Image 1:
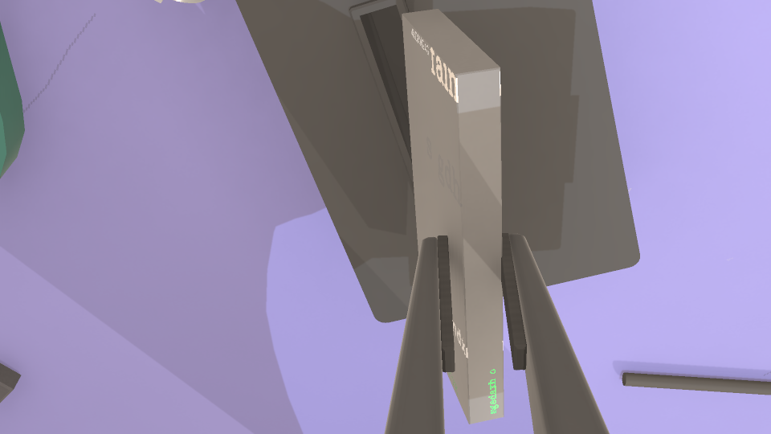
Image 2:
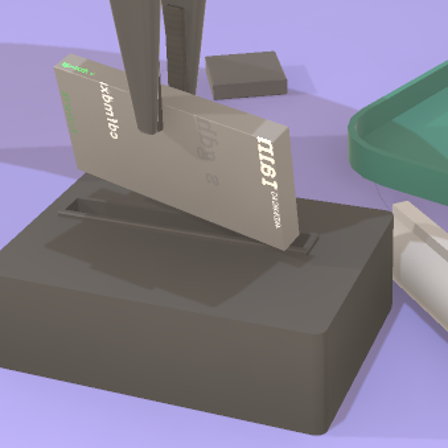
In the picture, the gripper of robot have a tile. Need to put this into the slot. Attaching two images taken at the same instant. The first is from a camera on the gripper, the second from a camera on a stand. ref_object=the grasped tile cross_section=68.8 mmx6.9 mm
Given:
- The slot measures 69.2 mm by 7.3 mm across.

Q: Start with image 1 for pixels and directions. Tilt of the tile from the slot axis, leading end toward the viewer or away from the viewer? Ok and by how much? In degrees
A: Away, 5°
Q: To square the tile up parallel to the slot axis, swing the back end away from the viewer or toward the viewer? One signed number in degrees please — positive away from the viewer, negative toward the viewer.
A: 5
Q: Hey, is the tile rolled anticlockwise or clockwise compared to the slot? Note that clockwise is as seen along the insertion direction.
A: Clockwise
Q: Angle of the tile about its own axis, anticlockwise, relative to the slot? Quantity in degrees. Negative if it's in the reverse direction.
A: -14
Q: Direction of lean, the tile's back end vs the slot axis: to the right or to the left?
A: Right
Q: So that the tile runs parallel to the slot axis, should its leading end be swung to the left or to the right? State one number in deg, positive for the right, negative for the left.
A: 14
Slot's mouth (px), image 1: (429, 162)
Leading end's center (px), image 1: (429, 178)
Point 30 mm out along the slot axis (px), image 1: (432, 246)
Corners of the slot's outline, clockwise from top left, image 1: (359, 15), (396, 4), (486, 280), (456, 288)
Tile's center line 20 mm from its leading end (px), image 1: (457, 224)
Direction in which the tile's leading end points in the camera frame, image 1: [-0.21, -0.47, 0.86]
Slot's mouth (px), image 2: (184, 221)
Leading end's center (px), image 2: (183, 200)
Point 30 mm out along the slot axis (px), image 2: (178, 119)
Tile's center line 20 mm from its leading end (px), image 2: (173, 142)
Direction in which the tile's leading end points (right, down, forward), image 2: [0.12, 0.77, 0.63]
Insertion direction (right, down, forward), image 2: [0.05, 0.91, 0.42]
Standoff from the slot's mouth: 6.3 mm
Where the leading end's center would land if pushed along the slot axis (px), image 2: (184, 221)
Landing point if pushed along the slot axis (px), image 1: (428, 162)
